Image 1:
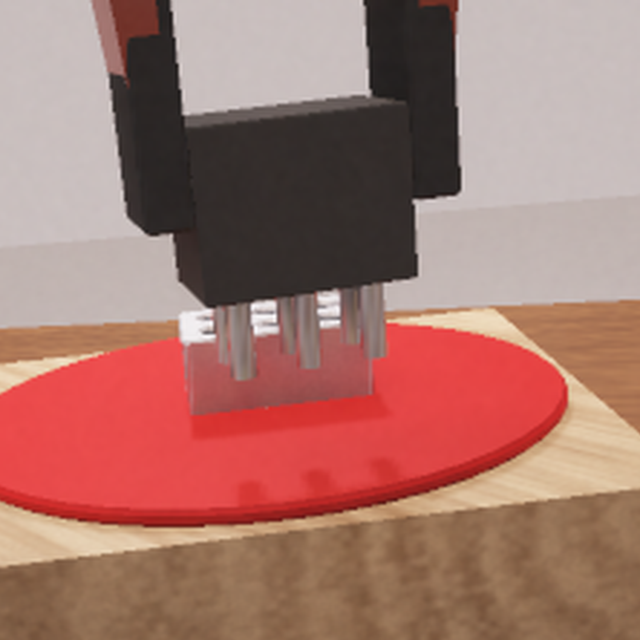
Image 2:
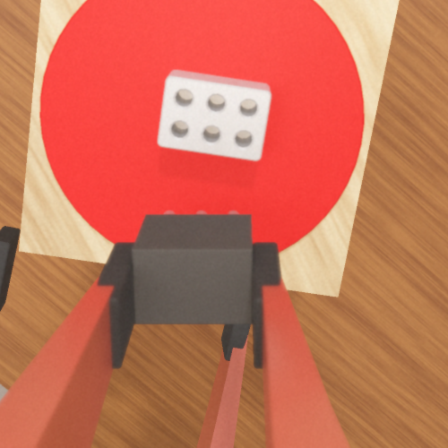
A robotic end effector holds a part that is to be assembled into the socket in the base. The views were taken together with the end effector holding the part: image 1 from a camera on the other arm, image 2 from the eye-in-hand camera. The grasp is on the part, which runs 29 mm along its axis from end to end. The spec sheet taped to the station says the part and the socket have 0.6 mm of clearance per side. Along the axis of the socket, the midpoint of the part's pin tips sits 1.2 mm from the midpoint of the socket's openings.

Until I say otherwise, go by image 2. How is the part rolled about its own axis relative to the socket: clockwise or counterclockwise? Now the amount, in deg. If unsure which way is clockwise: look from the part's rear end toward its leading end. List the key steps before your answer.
Across its leading end, its midline runs from (165, 231) to (237, 231)
Matched to the socket, that would run from (166, 225) to (237, 236)
So it's rolled about 9° counterclockwise
Final answer: Counterclockwise, 9°
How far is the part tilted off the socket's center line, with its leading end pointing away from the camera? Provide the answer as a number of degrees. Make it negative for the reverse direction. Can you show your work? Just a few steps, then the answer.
If it were straight, the part would be seen about 24° from end-on
It's seen about 24° from end-on
Its rear end leans 24 - 24 = 0°
Final answer: 0
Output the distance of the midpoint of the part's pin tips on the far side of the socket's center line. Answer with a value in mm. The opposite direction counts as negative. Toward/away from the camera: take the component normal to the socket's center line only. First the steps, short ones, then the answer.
Image 2: leading end at (201, 231), socket at (213, 119)
Image 1: leading end at (301, 358), socket at (270, 316)
Let g be the gap along the axis, d the offset away from image 2's camera, and s the offset to the right in image 2
s ≈ 1.7 mm
In image 2 it looks 28.3 mm out along the axis: 0.24 g + 0.97 d - 0.02 s = 28.3
In image 1 it looks -5.4 mm out along the axis: 0.97 g - 0.23 d + 0.01 s = -5.4
Solving: g = 1.3 mm, d = 28.9 mm
Final answer: +28.9
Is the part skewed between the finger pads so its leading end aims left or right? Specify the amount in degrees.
0°
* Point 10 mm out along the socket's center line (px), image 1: (263, 246)
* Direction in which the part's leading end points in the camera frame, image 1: [0.09, 0.94, 0.32]
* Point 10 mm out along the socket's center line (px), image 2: (211, 129)
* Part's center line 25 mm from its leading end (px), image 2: (194, 278)
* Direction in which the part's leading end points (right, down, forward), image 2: [0.00, -0.21, 0.98]
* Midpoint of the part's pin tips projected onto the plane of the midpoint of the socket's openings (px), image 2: (202, 229)
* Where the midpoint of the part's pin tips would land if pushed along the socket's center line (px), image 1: (302, 367)
